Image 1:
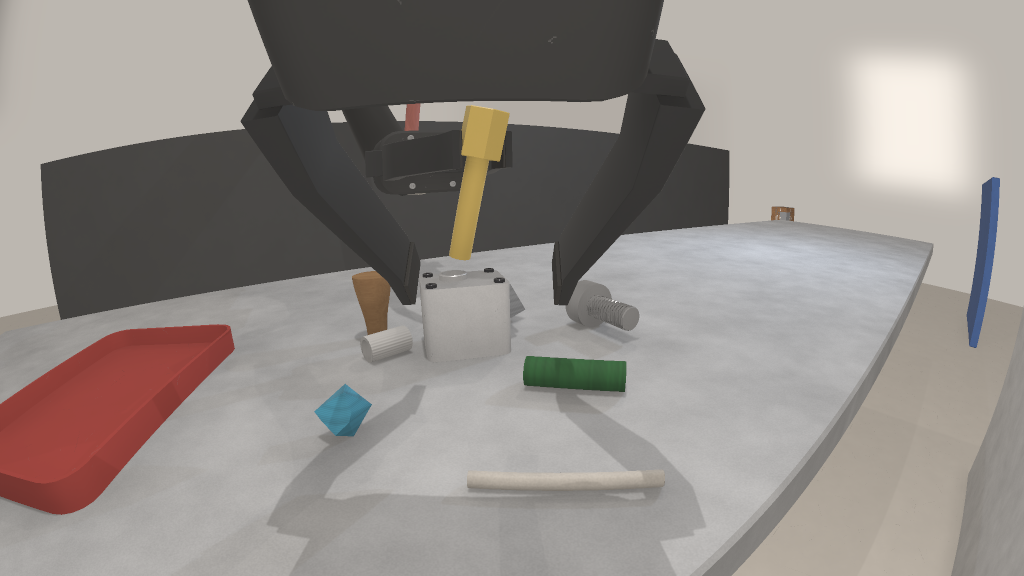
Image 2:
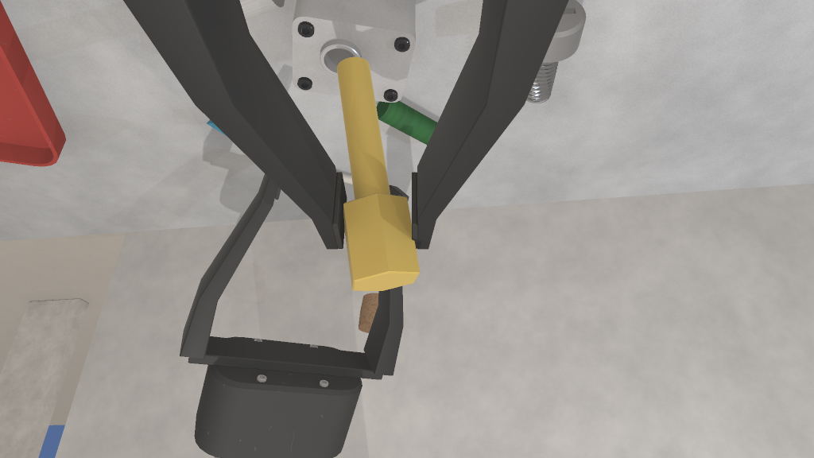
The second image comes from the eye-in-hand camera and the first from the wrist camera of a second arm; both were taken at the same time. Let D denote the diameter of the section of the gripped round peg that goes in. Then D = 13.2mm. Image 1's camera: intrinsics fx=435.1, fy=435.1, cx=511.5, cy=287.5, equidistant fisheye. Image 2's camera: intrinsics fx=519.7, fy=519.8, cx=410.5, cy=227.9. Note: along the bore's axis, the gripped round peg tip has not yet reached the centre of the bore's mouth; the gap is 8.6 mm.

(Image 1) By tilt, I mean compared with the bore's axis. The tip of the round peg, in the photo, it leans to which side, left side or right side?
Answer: left
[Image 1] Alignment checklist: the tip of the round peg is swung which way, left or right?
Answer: left
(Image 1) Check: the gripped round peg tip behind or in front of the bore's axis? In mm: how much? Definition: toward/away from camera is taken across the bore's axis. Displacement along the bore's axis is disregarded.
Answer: 6.3 mm behind
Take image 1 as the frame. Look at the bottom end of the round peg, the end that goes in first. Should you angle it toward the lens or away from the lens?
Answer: toward
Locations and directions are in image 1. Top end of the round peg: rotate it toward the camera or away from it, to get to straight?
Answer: Away
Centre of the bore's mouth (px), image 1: [452, 272]
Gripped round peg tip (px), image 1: [459, 256]
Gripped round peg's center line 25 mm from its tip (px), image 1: [466, 216]
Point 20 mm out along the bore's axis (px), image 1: [451, 239]
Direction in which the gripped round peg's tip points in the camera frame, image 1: [-0.20, 0.92, 0.33]
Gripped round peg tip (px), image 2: [353, 67]
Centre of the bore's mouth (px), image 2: [340, 61]
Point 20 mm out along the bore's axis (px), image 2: [337, 96]
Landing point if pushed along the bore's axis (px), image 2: [354, 52]
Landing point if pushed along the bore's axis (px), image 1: [460, 270]
